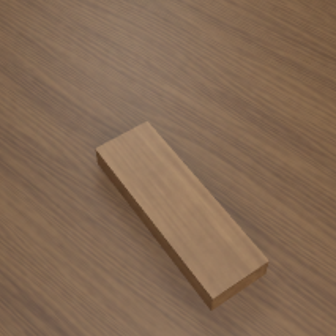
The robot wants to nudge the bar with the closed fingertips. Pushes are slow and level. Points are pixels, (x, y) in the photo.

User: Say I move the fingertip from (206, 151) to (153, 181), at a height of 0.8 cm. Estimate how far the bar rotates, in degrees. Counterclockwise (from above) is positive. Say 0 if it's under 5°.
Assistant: 20
